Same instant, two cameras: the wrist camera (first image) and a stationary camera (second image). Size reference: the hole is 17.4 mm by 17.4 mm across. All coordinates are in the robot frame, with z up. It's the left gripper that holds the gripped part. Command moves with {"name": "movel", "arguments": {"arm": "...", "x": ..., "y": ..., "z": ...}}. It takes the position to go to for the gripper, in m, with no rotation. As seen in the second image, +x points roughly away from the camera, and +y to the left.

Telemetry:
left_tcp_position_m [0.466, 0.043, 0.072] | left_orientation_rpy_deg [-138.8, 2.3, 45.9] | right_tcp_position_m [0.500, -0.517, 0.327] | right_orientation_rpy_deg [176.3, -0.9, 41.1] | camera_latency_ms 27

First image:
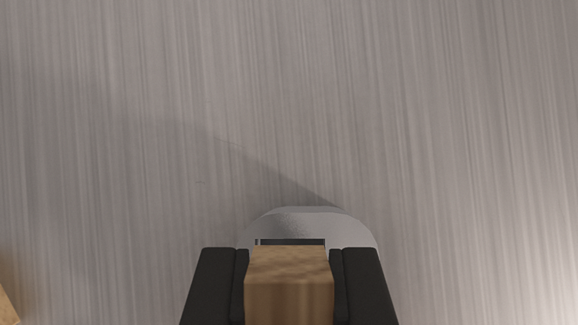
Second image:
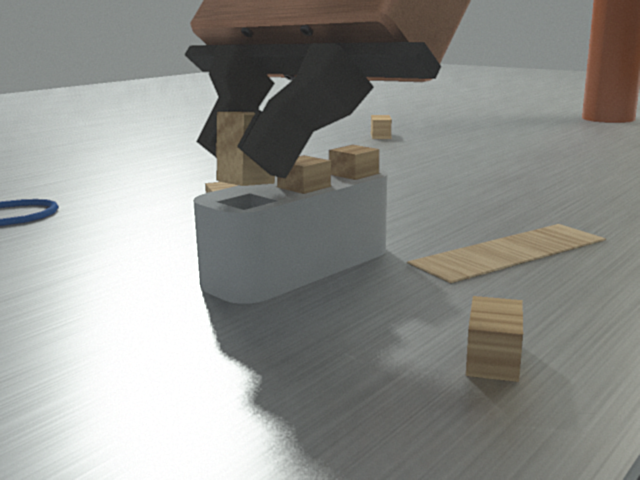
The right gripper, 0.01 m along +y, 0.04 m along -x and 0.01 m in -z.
{"name": "movel", "arguments": {"arm": "right", "x": 0.460, "y": -0.507, "z": 0.317}}
